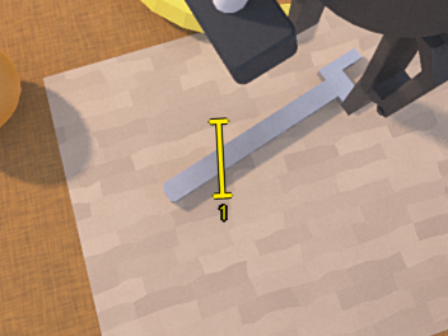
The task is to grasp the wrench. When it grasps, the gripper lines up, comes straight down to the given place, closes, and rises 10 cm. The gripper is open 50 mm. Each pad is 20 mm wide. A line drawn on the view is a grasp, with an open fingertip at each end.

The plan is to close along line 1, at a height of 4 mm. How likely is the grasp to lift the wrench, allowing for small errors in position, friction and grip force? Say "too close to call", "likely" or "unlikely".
likely
